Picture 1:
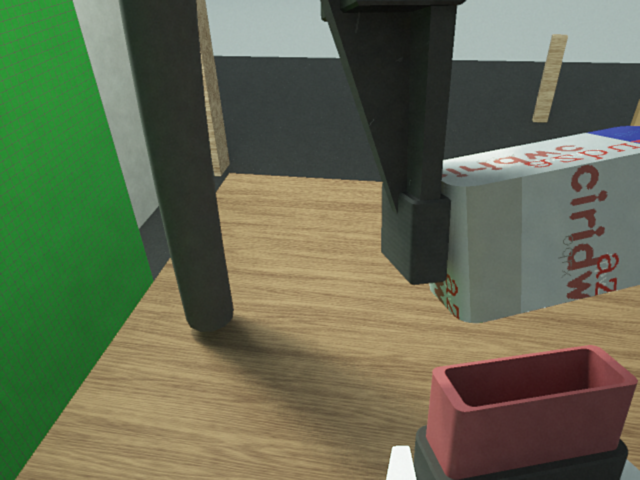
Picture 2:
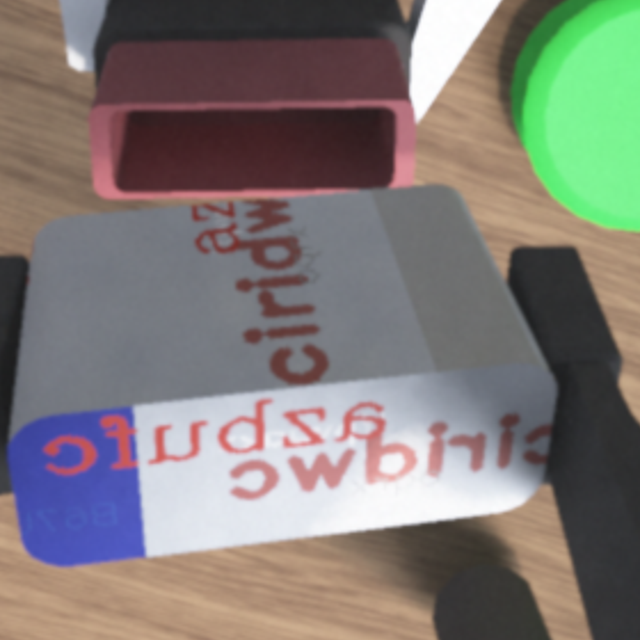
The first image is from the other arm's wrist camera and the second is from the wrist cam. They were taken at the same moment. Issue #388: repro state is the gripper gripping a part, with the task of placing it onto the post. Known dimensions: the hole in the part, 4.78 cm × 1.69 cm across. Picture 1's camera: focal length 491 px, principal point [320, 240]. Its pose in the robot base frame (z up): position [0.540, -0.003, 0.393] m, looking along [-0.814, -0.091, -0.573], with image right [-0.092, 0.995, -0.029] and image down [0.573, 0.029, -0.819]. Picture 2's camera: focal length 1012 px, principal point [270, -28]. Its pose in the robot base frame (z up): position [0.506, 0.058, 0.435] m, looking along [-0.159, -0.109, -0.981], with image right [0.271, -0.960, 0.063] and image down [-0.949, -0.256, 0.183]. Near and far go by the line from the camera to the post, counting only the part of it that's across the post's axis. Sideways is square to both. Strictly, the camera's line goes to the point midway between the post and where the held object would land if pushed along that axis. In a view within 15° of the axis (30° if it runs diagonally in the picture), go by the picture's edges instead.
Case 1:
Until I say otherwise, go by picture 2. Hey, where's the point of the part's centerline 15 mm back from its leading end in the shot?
[272, 362]

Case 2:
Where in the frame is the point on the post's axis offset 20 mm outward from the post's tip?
[252, 234]

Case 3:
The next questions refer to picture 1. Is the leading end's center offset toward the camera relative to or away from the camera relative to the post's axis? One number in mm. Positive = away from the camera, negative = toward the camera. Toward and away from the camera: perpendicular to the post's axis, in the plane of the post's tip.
0

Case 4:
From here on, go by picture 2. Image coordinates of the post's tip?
[253, 150]

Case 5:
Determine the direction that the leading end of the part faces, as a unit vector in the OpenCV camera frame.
[-0.13, -0.41, 0.90]

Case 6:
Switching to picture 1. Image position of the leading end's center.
[551, 278]

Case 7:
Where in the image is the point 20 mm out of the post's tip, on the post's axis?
[548, 303]

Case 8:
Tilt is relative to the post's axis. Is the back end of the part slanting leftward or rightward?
It slants leftward.

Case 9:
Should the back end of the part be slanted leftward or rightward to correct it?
It should be slanted rightward.

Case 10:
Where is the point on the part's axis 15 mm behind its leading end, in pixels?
[554, 214]

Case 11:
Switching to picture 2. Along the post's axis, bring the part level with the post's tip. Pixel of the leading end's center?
[255, 150]

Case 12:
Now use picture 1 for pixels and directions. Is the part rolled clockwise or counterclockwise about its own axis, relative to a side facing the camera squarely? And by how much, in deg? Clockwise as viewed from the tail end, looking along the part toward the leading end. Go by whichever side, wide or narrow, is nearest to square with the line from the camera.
counterclockwise, 35 deg

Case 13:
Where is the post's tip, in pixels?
[533, 375]

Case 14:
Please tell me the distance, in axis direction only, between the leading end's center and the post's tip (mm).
26 mm

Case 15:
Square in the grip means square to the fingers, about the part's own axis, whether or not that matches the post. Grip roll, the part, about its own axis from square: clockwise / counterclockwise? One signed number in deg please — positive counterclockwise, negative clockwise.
0

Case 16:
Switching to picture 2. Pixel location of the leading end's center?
[255, 266]

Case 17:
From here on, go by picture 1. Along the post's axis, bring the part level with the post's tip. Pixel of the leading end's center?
[532, 375]

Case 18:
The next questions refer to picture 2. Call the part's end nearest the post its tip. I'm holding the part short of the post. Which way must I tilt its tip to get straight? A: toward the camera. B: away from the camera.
B

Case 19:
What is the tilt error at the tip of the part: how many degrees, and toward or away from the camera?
4° toward the camera
